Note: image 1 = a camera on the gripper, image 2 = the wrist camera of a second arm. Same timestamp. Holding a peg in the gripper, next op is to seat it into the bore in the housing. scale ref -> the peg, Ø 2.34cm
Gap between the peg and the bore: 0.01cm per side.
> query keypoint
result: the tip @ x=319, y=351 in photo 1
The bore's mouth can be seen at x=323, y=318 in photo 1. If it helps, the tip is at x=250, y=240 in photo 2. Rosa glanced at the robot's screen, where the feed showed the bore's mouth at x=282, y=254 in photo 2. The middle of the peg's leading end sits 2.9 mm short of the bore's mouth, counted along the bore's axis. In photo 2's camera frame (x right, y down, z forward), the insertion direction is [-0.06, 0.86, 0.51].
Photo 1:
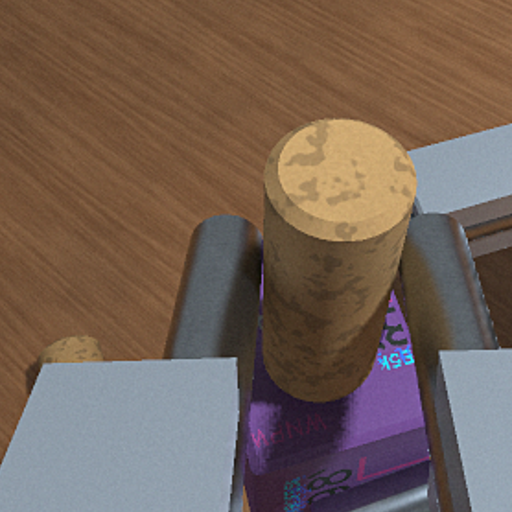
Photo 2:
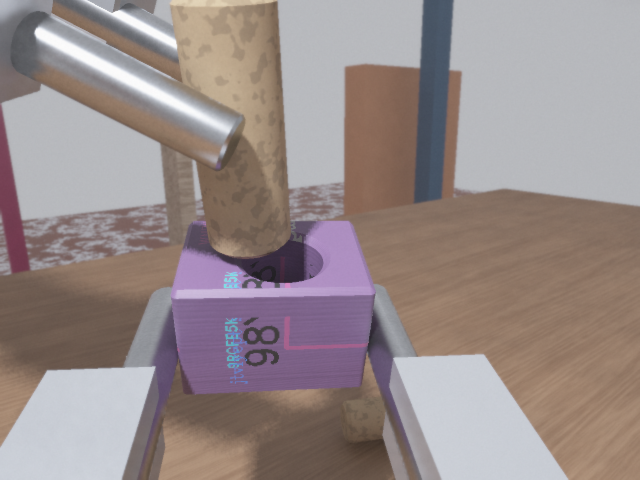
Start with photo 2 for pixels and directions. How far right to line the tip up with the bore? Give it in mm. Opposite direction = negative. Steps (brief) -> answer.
Tip at x=250, y=240, bore at x=282, y=254
Gap along the axis ≈ 2.9 mm
Pushed straight in, it lands at x=251, y=248
Its miss has a component of 31.8 px left
Scale that way ≈ 3.48 px/mm
Offset = 31.8 / 3.48 = 9.1 mm
Answer: 9.1

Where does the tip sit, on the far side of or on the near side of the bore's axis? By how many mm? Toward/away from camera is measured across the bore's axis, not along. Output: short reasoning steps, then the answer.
Photo 2: tip at x=250, y=240, bore at x=282, y=254
Photo 1: tip at x=319, y=351, bore at x=323, y=318
Let g be the gap along the axis, d the offset away from photo 2's camera, and s the offset to the right in photo 2
s ≈ -9.1 mm
In photo 2 it looks 4.0 mm out along the axis: 0.84 g + 0.54 d + 0.02 s = 4.0
In photo 1 it looks -0.4 mm across the axis (right is positive): -0.95 d - 0.31 s = -0.4
Solving: g = 2.8 mm, d = 3.4 mm
Answer: far side, 3.4 mm

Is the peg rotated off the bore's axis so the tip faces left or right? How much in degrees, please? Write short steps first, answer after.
Tip at x=250, y=240
50 mm back along its center line: x=230, y=57
If it were straight, that would be at x=247, y=56
The difference has a component of 17.1 px left
At about 4.34 px/mm, that's 17.1 / 4.34 = 3.9 mm
Its tail end leans asin(3.9 / 50) = 4° that way, so its tip points right
Answer: right, 4°
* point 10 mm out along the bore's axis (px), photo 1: x=324, y=293
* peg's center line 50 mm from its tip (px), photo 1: x=336, y=218
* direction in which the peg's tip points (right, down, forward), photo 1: [-0.15, 0.62, 0.77]
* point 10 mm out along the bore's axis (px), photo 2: x=283, y=224
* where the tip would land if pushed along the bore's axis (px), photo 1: x=319, y=358
